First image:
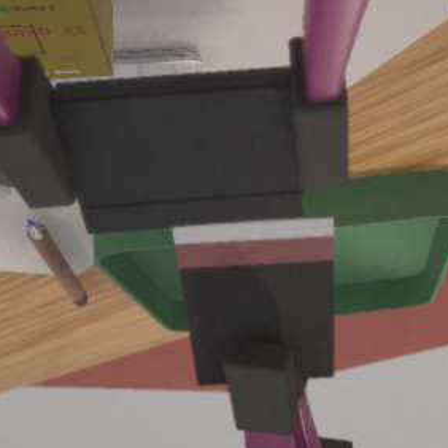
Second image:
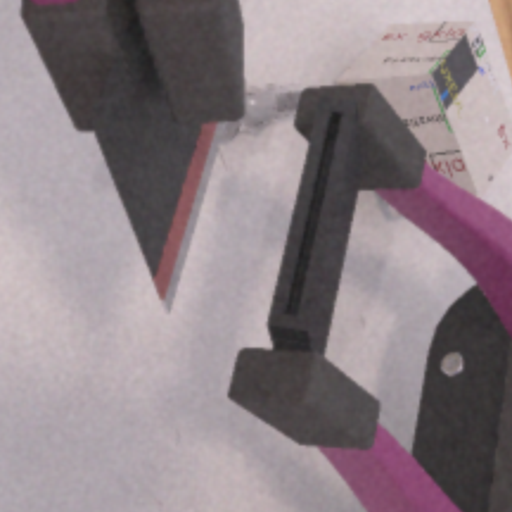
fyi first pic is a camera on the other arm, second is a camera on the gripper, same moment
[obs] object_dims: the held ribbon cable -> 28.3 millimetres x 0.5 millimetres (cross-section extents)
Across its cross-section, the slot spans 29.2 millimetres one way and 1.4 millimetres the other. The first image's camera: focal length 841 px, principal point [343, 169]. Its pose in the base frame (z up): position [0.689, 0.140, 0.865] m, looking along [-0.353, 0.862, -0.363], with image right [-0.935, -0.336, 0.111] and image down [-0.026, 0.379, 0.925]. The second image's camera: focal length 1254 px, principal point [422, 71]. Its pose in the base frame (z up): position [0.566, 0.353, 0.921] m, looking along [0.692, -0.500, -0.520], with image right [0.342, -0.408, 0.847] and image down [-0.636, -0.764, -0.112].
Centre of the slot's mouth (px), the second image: [314, 207]
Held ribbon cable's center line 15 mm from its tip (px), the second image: [182, 143]
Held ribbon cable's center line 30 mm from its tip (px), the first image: [262, 336]
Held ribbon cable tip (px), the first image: [253, 221]
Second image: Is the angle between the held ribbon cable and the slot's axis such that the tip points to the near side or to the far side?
Near side
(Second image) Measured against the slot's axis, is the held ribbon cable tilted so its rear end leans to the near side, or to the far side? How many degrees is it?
Far side, 2 deg
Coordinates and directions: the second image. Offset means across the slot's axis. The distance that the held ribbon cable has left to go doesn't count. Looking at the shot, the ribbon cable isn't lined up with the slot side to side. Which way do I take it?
Right
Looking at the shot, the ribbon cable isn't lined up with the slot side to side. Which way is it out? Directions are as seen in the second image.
Left
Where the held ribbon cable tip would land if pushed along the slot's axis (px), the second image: [213, 244]
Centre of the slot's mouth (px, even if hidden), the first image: [197, 214]
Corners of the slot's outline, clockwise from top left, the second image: [331, 110], [340, 111], [295, 313], [285, 312]
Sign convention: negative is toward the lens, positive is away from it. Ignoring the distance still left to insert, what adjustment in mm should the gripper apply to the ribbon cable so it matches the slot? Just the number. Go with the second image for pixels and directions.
1.5
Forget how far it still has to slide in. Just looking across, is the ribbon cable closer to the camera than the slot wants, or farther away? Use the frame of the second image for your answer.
closer
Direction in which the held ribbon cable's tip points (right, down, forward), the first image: [0.00, -0.80, -0.61]
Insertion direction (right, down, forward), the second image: [-0.02, 0.50, 0.86]
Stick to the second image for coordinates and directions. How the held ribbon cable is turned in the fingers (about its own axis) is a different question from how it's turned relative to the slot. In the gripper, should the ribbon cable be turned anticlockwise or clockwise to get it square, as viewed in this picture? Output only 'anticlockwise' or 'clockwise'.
anticlockwise
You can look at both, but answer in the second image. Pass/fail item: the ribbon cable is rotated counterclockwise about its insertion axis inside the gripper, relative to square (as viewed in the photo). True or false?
False
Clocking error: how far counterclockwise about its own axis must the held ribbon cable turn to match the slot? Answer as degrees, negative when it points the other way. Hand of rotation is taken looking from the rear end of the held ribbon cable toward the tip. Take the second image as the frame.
0
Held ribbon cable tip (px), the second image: [200, 204]
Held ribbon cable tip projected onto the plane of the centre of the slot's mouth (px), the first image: [245, 165]
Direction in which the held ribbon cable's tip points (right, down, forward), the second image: [-0.02, 0.54, 0.84]
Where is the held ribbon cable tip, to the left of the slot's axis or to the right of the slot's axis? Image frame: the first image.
Right
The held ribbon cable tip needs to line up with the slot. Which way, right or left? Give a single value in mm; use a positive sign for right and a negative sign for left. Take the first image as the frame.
-8.8
